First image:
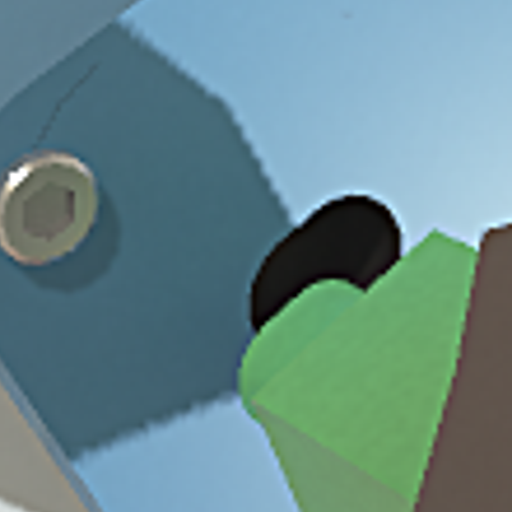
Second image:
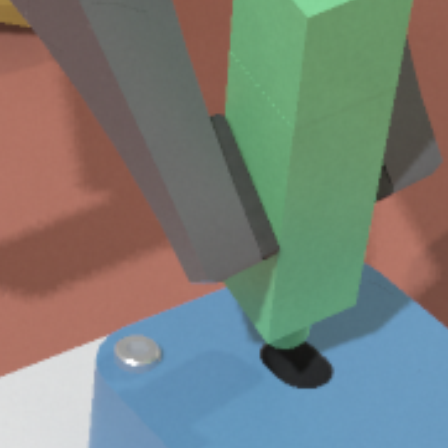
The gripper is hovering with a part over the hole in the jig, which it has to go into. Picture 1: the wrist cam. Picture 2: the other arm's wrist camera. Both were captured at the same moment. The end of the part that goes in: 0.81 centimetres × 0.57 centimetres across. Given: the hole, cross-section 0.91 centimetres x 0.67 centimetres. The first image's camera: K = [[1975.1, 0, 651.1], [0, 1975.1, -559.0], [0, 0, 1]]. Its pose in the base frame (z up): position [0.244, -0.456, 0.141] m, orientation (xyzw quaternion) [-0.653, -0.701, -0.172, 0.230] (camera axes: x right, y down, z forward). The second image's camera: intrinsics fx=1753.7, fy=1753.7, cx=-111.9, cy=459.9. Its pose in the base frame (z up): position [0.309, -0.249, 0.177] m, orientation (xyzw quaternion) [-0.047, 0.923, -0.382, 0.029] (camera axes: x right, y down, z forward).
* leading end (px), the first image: (298, 349)
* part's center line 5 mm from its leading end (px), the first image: (356, 383)

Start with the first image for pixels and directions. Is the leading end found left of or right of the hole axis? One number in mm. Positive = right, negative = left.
-3.1
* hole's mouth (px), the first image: (327, 276)

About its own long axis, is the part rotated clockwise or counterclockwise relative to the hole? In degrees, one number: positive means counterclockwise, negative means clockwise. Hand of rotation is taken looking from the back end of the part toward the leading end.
-5

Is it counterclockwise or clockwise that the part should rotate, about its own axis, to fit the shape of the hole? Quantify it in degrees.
5° counterclockwise
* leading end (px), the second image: (279, 323)
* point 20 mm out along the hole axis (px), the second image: (322, 227)

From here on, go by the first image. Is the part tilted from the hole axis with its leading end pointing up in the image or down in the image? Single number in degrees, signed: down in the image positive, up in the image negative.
-5

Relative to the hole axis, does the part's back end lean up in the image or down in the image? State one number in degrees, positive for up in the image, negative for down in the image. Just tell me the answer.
-5
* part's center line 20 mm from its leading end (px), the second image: (293, 213)

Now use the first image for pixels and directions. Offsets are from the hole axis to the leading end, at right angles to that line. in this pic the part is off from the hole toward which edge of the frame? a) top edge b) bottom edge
b

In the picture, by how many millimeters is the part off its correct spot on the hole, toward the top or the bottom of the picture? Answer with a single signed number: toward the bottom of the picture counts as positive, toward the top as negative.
+2.2 mm

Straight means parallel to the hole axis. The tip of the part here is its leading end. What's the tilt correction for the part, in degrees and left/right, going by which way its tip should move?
13° right

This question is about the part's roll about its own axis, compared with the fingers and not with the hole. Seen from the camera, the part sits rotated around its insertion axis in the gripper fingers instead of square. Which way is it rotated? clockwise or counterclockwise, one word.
clockwise

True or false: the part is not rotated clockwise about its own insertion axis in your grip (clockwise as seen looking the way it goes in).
False
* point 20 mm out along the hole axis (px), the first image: (502, 402)
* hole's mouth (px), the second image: (296, 362)
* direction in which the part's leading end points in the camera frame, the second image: [0.11, 0.53, 0.84]
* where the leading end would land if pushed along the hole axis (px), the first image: (274, 328)
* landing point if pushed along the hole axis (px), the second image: (275, 344)
